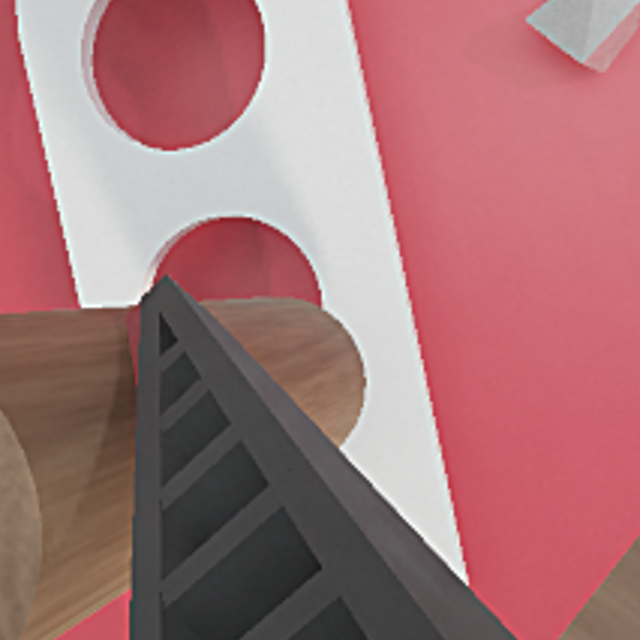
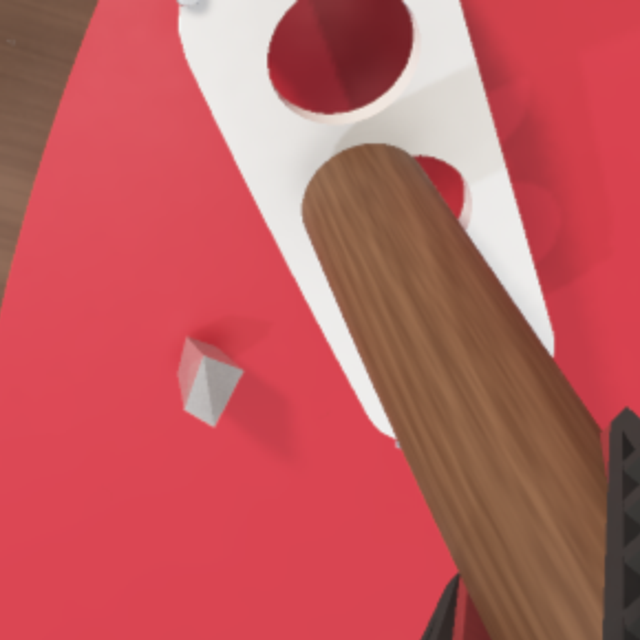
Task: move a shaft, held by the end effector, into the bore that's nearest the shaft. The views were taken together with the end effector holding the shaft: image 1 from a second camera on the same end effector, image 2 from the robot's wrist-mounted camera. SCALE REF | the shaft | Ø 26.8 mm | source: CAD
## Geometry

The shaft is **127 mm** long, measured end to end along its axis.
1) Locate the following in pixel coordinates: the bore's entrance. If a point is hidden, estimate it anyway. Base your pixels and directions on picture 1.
[228, 311]
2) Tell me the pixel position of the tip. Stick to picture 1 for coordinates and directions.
[279, 384]
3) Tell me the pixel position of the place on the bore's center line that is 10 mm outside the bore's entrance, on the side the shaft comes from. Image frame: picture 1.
[214, 314]
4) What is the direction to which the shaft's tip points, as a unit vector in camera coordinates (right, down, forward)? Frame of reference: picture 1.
[0.30, -0.13, 0.94]
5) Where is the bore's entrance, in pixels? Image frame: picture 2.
[406, 217]
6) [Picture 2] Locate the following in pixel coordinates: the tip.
[365, 202]
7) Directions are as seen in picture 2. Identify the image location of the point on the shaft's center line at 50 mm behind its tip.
[442, 342]
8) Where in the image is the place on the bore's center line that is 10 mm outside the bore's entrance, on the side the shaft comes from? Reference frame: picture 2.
[418, 239]
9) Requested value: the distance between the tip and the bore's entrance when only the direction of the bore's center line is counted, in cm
0.79 cm
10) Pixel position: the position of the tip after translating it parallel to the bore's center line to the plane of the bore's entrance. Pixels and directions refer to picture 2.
[357, 185]
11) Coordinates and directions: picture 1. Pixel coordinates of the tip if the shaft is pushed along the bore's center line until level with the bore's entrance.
[289, 379]
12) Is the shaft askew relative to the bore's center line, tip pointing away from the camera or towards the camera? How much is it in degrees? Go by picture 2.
towards, 1 degree
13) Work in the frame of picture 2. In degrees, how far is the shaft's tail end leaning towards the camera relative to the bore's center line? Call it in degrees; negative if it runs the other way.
-1
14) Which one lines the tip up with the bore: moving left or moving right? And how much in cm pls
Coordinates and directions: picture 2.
right, 0.63 cm
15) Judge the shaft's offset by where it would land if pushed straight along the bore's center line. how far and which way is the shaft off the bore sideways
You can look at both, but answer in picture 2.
6.3 mm left
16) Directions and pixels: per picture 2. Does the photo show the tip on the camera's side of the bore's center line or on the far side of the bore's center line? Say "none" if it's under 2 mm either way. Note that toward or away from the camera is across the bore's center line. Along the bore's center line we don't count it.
camera's side
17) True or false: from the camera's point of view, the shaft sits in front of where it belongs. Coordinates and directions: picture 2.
True
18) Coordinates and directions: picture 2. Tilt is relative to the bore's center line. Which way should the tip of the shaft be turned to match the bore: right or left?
Right
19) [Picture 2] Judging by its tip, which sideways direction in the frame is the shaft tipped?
Left
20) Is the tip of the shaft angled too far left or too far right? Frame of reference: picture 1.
Too far right
